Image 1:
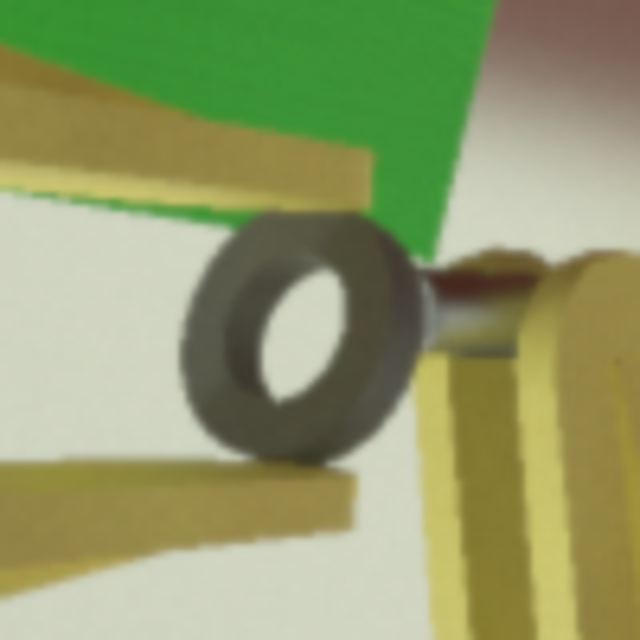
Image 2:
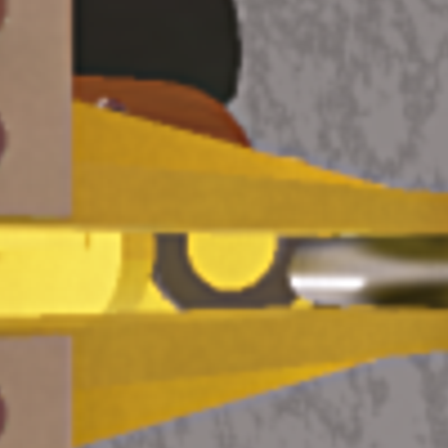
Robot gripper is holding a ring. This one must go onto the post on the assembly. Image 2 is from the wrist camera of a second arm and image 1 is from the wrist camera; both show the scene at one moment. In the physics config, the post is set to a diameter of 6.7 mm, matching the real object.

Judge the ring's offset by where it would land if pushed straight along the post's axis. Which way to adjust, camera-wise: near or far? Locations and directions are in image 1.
Far.

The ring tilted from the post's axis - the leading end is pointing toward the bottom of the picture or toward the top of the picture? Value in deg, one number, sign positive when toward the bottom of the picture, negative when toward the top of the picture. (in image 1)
14

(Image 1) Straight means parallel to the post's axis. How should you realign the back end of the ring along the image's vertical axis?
Tilt it down

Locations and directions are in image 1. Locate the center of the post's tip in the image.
[404, 309]

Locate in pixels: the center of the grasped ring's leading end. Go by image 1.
[320, 341]

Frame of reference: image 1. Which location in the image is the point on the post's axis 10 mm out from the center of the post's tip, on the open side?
[314, 304]

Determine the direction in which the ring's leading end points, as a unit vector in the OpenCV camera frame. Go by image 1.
[0.53, 0.30, 0.79]

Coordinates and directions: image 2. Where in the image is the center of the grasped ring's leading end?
[236, 243]

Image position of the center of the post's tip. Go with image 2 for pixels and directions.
[316, 270]

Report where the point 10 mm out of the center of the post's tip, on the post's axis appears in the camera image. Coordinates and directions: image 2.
[269, 269]

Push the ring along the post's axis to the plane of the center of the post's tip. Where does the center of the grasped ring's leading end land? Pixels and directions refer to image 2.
[294, 242]

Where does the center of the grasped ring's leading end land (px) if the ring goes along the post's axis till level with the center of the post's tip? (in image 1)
[433, 345]

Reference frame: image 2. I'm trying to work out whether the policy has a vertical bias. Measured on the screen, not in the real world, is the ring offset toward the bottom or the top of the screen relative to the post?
Top

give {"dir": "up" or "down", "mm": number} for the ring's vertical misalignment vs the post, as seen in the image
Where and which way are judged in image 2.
{"dir": "up", "mm": 3}
